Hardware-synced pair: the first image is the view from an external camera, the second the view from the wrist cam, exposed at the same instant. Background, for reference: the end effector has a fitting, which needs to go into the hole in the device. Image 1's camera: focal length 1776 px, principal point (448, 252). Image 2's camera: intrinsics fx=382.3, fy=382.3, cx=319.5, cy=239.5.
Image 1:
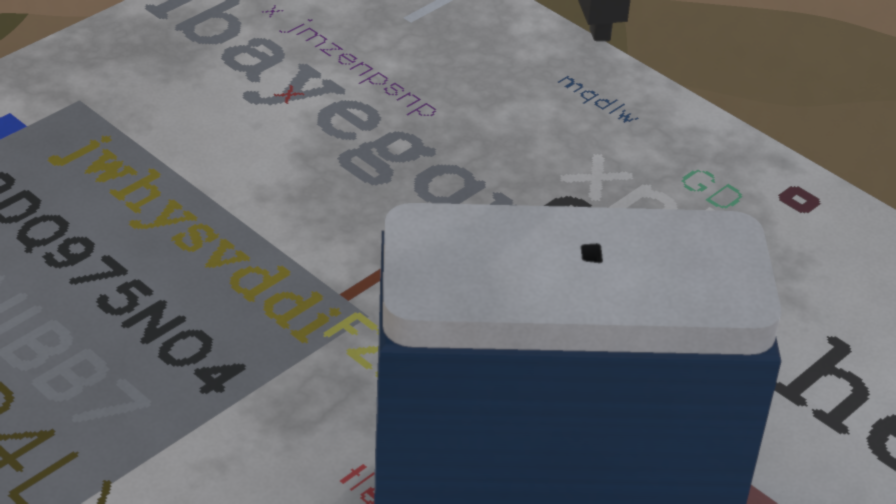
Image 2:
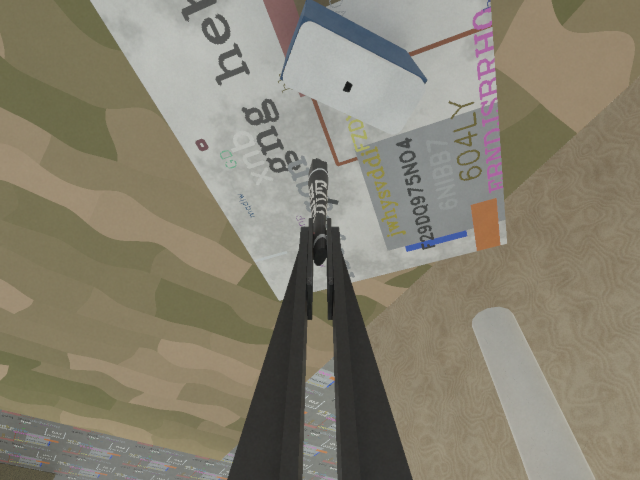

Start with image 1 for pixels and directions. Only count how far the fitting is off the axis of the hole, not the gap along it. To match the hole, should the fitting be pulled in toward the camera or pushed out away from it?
Pulled in

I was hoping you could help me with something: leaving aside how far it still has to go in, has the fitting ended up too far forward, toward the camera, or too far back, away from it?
back

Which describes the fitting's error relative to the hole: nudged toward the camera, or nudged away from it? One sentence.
It's nudged away from the camera.

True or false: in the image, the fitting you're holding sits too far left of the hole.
True

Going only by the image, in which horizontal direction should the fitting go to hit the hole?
Rightward

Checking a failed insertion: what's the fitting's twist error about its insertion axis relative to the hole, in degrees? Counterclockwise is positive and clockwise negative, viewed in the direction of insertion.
9.9°

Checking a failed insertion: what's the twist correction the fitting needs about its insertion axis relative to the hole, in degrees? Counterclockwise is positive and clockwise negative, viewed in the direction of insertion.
-9.9°
